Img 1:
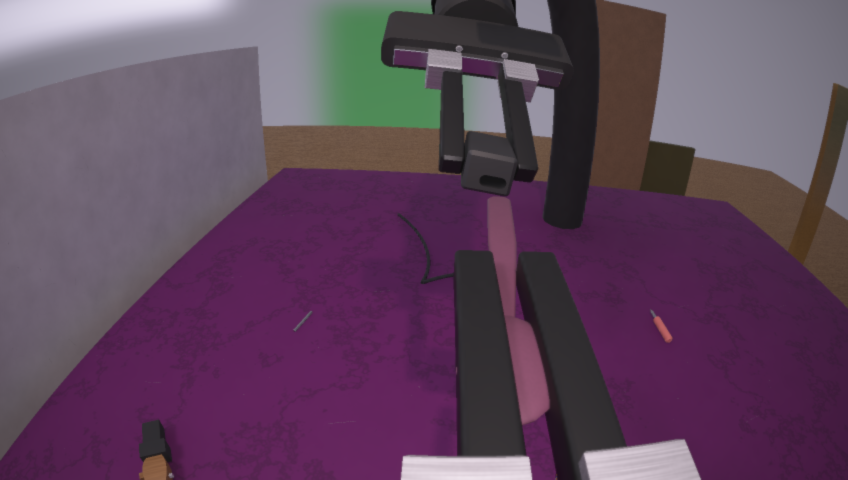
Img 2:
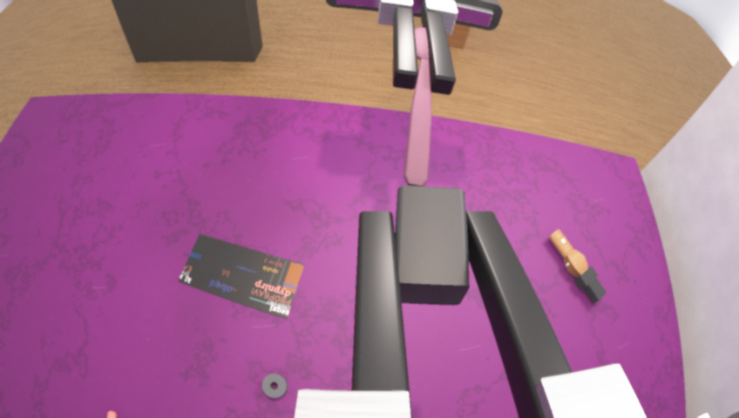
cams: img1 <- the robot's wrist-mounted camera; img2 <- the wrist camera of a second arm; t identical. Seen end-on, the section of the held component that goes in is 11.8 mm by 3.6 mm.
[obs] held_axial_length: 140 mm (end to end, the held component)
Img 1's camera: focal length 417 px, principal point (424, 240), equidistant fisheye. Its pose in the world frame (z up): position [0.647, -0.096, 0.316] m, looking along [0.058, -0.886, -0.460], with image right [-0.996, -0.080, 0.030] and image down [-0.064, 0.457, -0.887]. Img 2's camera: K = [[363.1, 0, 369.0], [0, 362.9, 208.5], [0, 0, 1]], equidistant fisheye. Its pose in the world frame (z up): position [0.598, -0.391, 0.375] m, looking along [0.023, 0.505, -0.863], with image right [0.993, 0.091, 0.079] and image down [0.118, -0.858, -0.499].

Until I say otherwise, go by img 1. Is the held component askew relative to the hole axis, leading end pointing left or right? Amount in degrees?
Right, 2°

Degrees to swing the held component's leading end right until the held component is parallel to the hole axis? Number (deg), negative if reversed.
-2

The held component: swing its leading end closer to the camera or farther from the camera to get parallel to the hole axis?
Closer

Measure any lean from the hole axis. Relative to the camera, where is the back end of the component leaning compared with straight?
Toward the camera

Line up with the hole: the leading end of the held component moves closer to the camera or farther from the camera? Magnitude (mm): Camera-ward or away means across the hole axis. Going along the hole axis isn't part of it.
Closer, 4.7 mm

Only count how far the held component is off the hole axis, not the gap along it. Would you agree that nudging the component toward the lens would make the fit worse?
No

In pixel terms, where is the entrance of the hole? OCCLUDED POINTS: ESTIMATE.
(492, 182)

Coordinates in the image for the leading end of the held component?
(498, 198)

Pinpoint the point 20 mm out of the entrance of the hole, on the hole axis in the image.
(495, 196)

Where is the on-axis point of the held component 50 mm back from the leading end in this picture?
(502, 243)

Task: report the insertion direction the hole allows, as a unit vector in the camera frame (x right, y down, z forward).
[0.08, -0.49, 0.87]

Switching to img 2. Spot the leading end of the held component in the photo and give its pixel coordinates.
(415, 185)

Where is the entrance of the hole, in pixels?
(422, 204)

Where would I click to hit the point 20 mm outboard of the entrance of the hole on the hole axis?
(422, 168)

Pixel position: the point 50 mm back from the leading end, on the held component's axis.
(421, 111)

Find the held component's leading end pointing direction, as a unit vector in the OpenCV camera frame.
[-0.14, 0.85, -0.51]

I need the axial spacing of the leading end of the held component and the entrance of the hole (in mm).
12.4 mm

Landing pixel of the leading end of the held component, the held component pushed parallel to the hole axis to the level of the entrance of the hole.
(414, 208)

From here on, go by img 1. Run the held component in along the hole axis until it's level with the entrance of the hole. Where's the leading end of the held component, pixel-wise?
(497, 189)

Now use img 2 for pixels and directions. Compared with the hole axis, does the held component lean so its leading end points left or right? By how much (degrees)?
Left, 3°
